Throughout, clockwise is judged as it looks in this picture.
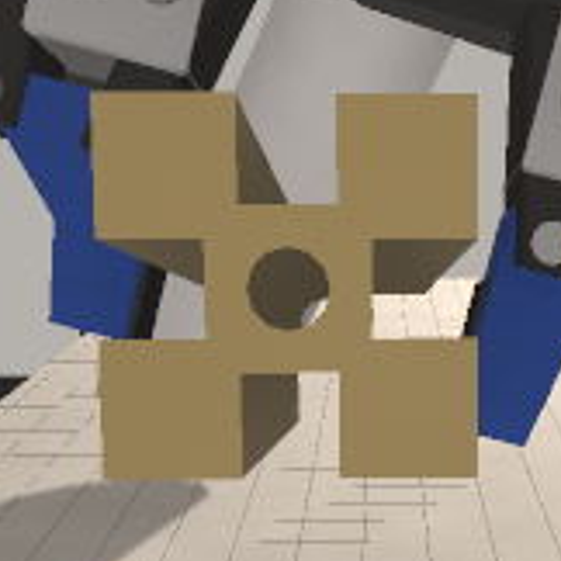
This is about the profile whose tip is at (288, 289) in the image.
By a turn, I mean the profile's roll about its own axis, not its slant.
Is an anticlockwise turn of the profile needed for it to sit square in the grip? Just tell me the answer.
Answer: no
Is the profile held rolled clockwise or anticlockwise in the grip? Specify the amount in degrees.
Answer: 15 degrees anticlockwise
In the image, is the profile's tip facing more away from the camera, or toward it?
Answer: toward
